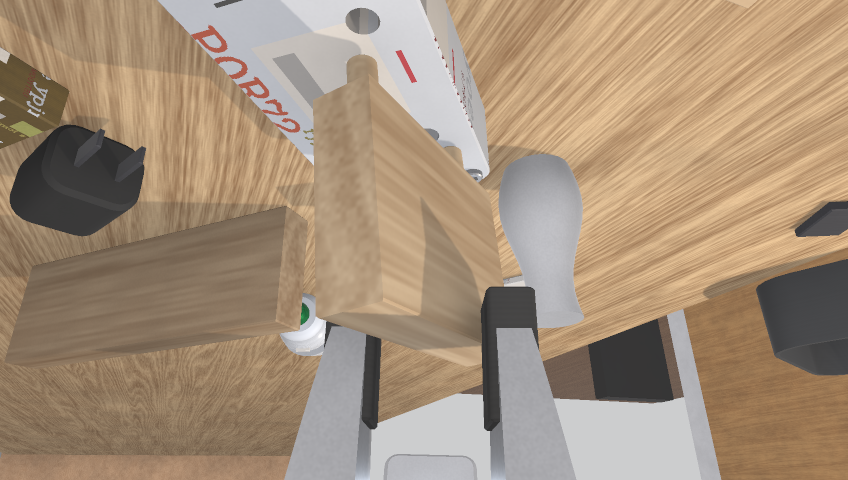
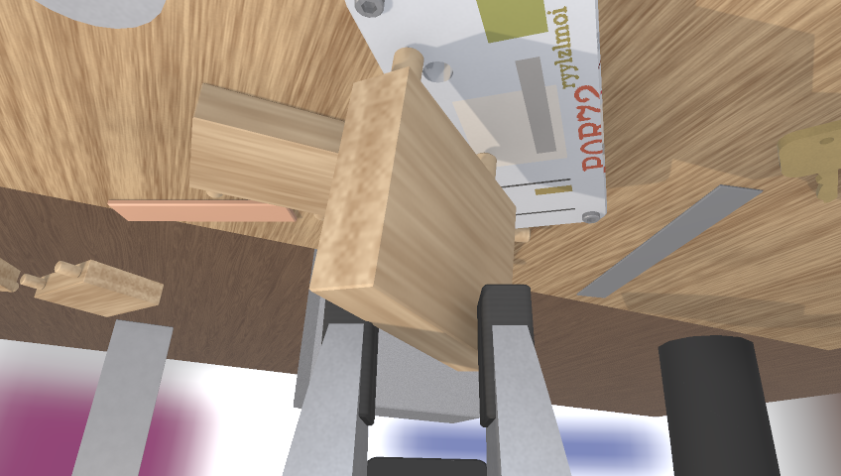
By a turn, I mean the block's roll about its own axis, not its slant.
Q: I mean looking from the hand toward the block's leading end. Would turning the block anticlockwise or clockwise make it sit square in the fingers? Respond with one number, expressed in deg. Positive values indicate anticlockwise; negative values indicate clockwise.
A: -29
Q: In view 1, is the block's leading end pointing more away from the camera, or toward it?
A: away
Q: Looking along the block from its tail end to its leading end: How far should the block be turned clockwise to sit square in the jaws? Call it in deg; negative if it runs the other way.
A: 29
